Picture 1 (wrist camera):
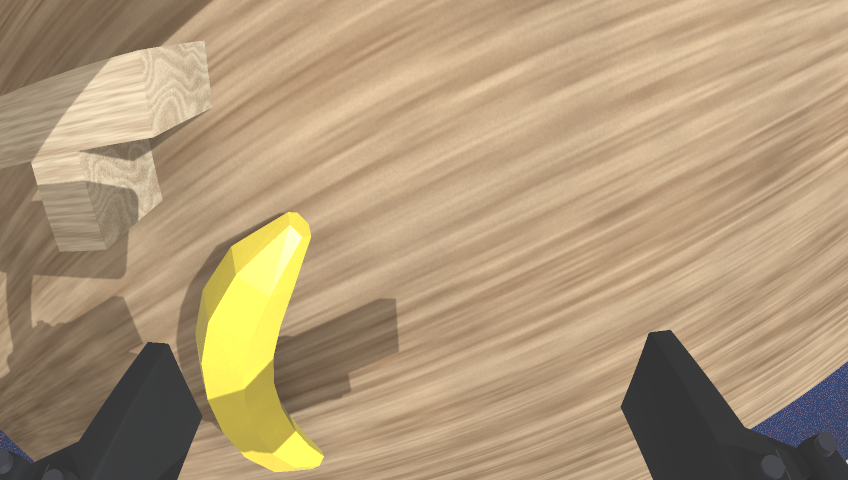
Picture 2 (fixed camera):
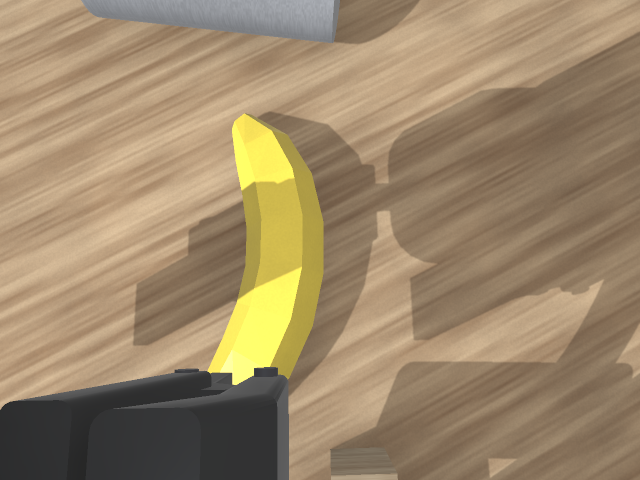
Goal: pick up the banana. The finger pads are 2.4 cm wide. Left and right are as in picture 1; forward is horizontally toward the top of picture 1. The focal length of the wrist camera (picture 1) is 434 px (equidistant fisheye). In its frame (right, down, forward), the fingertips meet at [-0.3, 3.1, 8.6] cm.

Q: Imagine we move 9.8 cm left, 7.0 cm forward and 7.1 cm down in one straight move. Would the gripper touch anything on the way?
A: Yes.
